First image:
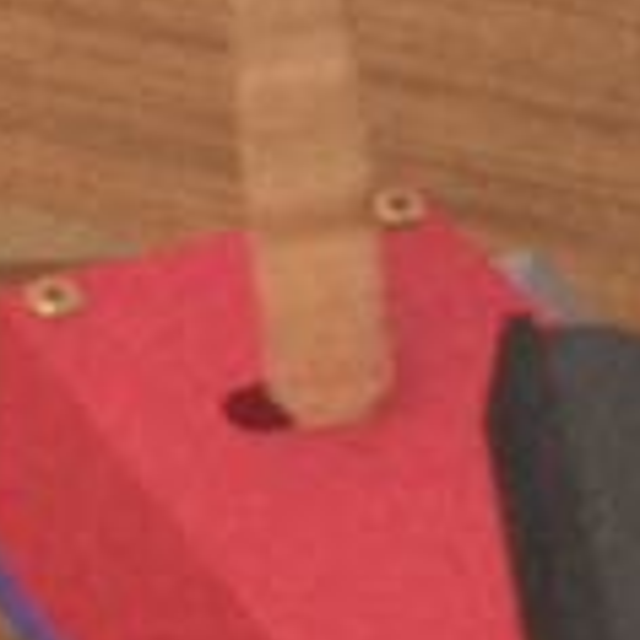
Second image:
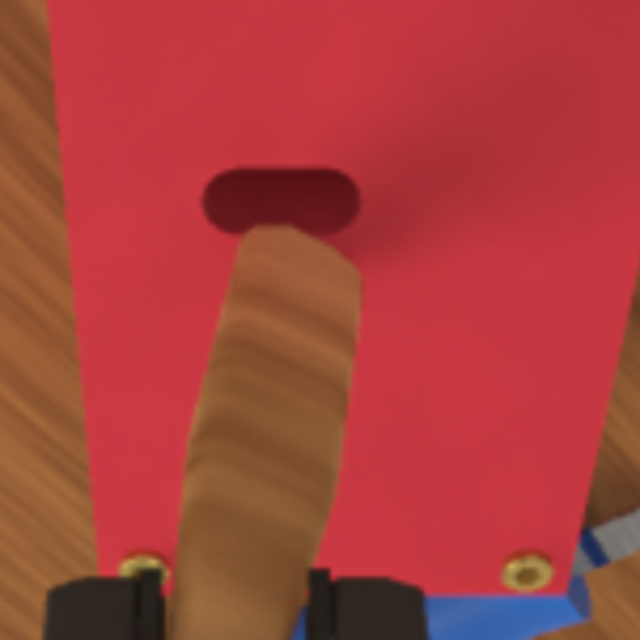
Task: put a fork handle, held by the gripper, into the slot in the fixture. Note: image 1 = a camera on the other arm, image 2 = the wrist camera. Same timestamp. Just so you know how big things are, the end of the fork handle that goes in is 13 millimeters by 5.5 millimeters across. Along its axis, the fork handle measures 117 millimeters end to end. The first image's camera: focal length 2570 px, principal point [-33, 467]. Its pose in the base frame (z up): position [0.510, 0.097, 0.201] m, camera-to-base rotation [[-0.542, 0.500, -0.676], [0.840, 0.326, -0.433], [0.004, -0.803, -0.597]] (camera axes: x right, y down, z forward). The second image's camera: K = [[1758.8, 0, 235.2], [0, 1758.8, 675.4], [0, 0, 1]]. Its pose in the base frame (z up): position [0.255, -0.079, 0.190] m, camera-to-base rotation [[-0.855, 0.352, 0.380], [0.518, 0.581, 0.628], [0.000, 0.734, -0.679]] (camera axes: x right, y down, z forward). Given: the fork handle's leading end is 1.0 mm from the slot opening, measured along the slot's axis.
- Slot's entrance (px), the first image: [287, 401]
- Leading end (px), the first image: [332, 415]
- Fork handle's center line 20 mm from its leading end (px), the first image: [315, 252]
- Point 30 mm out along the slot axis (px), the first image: [322, 171]
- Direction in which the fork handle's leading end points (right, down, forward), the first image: [0.16, 0.83, 0.53]
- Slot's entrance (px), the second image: [281, 202]
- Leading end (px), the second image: [304, 251]
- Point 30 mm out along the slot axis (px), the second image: [287, 416]
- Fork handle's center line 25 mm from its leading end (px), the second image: [280, 377]
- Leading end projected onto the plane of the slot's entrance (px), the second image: [304, 245]
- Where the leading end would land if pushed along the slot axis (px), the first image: [331, 422]

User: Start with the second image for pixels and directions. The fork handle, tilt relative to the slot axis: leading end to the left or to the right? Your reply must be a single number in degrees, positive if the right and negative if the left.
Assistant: 6

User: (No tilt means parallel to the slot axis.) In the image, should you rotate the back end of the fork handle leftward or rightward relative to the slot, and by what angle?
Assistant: Rightward, 6°

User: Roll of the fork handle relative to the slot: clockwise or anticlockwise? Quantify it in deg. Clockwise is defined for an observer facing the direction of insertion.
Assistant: Clockwise, 24°

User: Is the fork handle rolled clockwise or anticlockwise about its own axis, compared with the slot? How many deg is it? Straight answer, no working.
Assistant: Clockwise, 24°

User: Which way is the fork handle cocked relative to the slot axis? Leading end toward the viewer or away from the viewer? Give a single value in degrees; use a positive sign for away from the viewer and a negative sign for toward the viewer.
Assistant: 13

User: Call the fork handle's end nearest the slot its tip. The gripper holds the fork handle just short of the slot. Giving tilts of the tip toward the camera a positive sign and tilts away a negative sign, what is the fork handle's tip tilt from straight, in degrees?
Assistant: -13°

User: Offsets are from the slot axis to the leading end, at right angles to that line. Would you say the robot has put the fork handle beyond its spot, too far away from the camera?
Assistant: Yes

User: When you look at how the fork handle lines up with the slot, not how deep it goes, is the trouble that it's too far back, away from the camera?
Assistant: Yes
